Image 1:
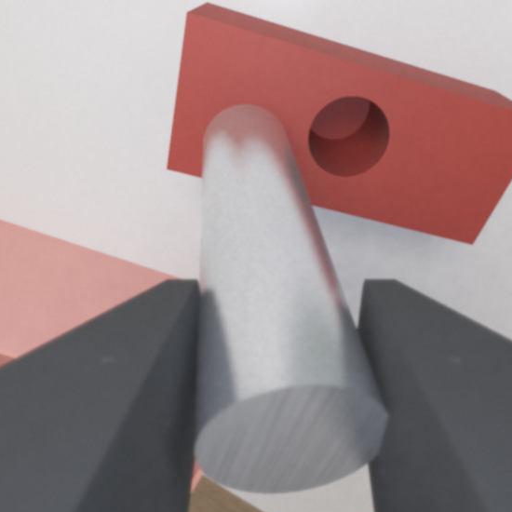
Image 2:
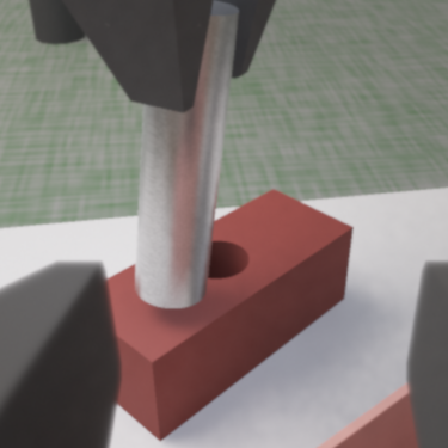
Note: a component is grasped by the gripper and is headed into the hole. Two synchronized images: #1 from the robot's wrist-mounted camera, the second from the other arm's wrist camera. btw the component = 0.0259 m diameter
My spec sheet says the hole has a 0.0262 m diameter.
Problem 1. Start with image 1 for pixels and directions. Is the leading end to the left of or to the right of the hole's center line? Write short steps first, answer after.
Leading end at (245, 147), hole at (348, 138)
Gap along the axis ≈ 8.4 mm
Pushed straight in, it lands at (247, 138)
Its miss has a component of 100.6 px to the left
Scale that way ≈ 3.11 px/mm
Offset = 100.6 / 3.11 = 32.3 mm
Final answer: left
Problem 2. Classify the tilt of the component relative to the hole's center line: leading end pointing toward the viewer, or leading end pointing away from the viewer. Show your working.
Leading end at (245, 147)
50 mm back along its center line: (260, 239)
If it were straight, that would be at (230, 227)
The difference has a component of 16.1 px away from the viewer
At about 4.08 px/mm, that's 16.1 / 4.08 = 3.9 mm
Its back end leans asin(3.9 / 50) = 4° that way, so its leading end points toward the viewer
Final answer: toward
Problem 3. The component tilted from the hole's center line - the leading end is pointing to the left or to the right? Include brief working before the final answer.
Leading end at (245, 147)
50 mm back along its center line: (260, 239)
If it were straight, that would be at (230, 227)
The difference has a component of 27.2 px to the right
At about 4.62 px/mm, that's 27.2 / 4.62 = 5.9 mm
Its back end leans asin(5.9 / 50) = 7° that way, so its leading end points to the left
Final answer: left
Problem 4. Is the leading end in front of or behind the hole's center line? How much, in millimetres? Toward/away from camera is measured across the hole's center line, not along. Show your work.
Image 1: leading end at (245, 147), hole at (348, 138)
Image 2: leading end at (170, 287), hole at (217, 259)
Let g be the gap along the axis, d the offset away from image 1's camera, and s the offset to the right in image 1
s ≈ -32.3 mm
In image 1 it looks -10.3 mm out along the axis: 0.34 g + 0.89 d + 0.3 s = -10.3
In image 2 it looks -9.8 mm out along the axis: 0.8 g - 0.25 d + 0.54 s = -9.8
Solving: g = 8.3 mm, d = -3.9 mm
Final answer: 3.9 mm in front
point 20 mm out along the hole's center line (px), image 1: (357, 161)
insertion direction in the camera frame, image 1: [0.00, -0.57, 0.82]
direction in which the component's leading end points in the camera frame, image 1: [-0.13, -0.61, 0.78]
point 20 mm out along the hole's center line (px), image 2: (216, 217)
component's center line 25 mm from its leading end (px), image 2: (175, 227)
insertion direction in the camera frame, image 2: [-0.03, 0.82, 0.58]
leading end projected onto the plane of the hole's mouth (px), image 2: (172, 304)
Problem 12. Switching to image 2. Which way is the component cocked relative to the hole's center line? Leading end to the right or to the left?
left
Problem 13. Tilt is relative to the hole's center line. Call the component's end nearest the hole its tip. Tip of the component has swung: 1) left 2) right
1
